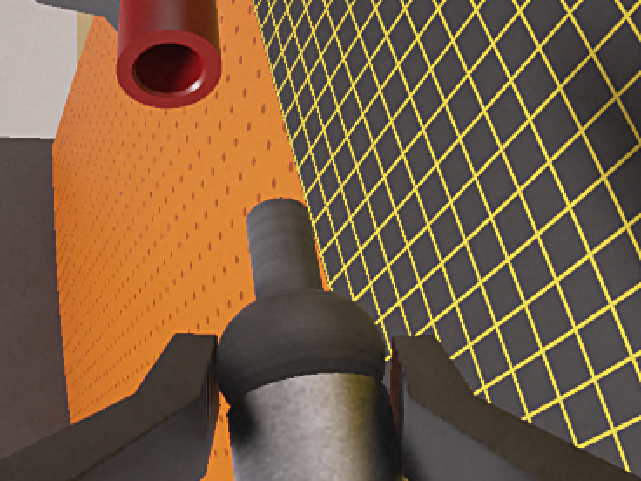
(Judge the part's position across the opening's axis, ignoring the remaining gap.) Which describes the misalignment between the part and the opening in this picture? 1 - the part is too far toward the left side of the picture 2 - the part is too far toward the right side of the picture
2

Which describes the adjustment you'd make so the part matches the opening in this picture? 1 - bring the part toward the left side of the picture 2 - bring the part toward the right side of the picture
1

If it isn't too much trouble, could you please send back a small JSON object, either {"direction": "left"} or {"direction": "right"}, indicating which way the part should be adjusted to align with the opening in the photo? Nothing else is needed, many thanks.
{"direction": "left"}

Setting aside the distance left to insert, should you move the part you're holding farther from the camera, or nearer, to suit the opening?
Nearer

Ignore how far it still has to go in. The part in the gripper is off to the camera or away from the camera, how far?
Away from the camera, 10.2 mm.
